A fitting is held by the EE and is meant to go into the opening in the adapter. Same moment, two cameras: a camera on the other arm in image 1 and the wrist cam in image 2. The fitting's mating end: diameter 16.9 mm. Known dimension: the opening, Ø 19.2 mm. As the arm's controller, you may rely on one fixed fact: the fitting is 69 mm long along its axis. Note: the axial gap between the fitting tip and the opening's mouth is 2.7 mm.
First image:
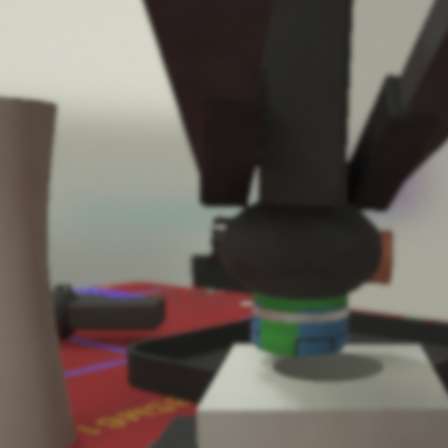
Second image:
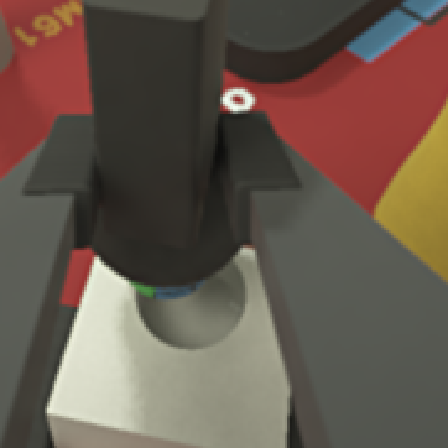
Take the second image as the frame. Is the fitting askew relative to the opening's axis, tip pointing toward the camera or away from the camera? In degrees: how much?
2 deg away
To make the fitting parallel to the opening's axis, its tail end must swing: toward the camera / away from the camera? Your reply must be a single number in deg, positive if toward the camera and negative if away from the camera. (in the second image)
-2
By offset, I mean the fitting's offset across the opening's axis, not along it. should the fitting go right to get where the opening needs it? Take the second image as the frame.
yes
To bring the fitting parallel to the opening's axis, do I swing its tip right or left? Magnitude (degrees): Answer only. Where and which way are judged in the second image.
1 deg right
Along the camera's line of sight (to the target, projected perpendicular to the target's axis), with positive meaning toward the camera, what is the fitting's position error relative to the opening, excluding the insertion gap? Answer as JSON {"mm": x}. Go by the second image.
{"mm": -5.4}
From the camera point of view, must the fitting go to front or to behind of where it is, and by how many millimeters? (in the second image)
To front, 5.4 mm
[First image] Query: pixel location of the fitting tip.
(299, 344)
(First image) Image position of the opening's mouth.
(328, 365)
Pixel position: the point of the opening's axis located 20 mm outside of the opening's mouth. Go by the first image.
(328, 250)
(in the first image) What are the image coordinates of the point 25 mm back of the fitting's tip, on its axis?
(304, 203)
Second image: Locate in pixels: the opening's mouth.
(190, 292)
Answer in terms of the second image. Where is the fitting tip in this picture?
(166, 254)
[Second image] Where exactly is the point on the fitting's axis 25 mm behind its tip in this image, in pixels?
(166, 167)
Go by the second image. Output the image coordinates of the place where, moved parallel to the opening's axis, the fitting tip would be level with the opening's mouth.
(167, 263)
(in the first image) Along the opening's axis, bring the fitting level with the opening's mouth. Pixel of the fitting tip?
(299, 359)
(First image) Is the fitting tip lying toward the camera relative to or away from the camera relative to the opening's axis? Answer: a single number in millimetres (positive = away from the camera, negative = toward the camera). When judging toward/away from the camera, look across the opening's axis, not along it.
4.5
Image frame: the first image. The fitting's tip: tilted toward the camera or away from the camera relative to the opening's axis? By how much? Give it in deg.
1 deg away
